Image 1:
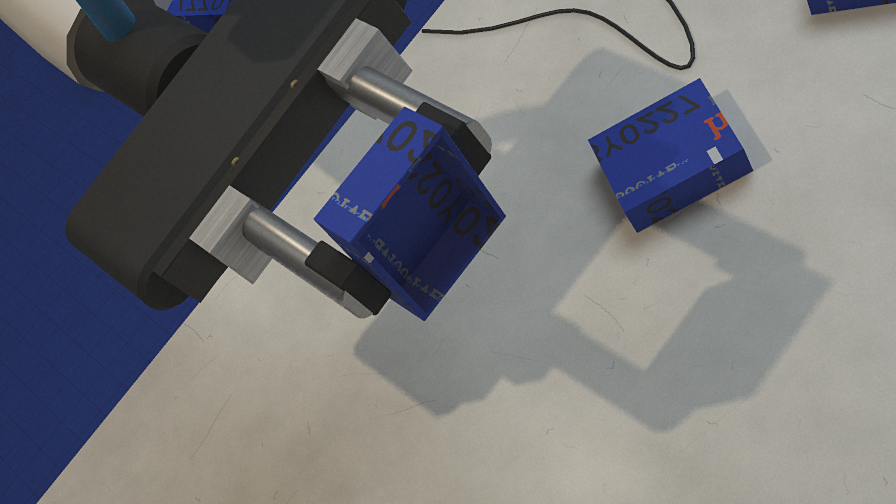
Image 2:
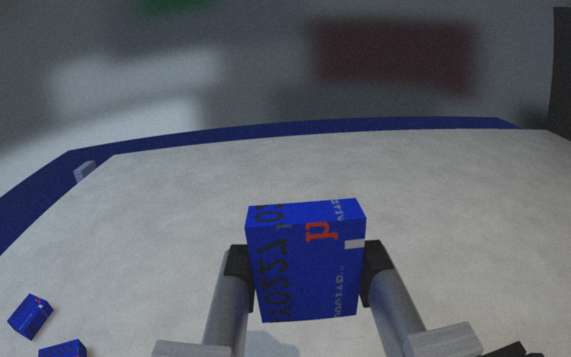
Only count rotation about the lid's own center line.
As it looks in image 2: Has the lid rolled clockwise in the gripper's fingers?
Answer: no
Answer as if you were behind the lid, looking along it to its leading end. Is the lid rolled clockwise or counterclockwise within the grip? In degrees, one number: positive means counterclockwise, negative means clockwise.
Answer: 3
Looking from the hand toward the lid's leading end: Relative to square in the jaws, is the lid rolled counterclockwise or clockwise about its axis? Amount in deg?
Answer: counterclockwise, 3 degrees
